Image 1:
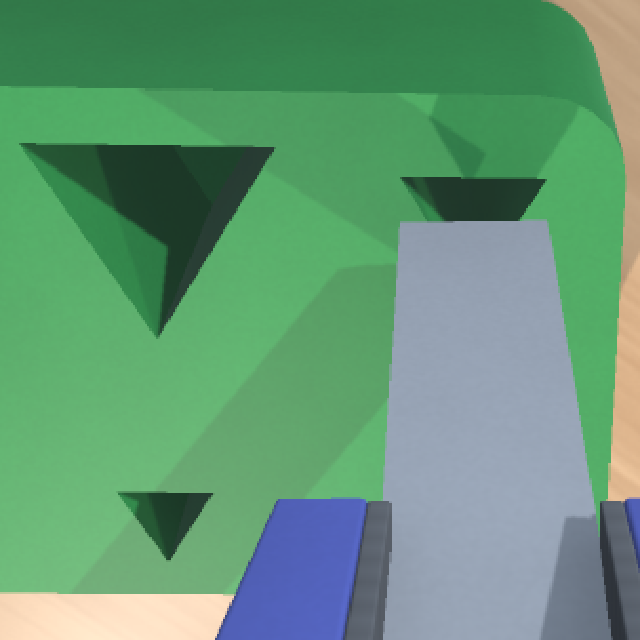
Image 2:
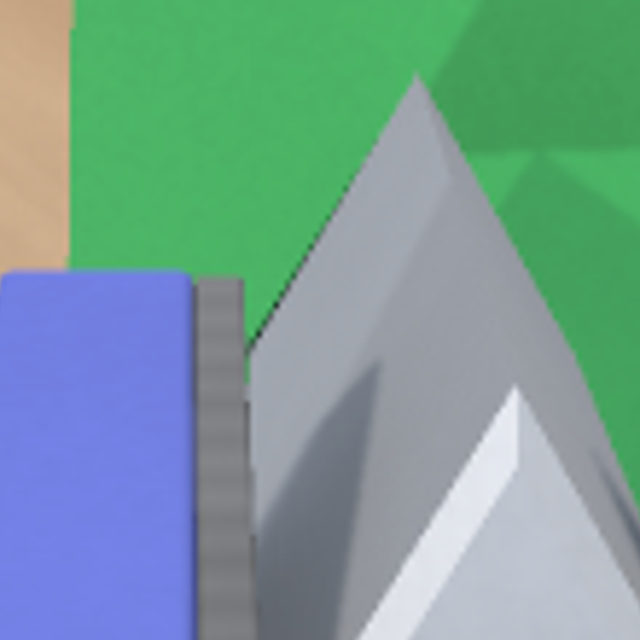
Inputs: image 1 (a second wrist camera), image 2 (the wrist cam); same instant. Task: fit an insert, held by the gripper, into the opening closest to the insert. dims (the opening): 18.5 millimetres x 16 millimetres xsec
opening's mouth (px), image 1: (472, 216)
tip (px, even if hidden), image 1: (473, 253)
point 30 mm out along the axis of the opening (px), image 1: (474, 360)
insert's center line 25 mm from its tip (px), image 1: (479, 385)
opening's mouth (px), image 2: (407, 269)
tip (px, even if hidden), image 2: (413, 258)
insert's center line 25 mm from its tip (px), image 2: (432, 349)
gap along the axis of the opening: 6 mm
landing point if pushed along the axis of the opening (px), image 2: (407, 238)
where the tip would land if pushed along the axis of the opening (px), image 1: (473, 228)

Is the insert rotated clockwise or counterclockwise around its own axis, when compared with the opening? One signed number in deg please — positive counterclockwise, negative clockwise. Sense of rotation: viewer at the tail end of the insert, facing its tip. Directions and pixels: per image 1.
1

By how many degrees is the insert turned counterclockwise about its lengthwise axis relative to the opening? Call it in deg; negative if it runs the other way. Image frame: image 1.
1

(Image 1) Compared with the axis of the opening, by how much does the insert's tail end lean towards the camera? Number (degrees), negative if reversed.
-1

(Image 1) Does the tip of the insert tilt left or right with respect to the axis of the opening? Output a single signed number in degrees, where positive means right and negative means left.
-1

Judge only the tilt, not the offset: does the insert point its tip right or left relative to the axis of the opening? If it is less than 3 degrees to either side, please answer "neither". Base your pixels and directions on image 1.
neither

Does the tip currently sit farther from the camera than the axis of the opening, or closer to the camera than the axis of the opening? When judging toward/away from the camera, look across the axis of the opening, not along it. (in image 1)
farther

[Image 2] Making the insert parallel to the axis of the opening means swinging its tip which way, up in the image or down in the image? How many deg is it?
1 degree up
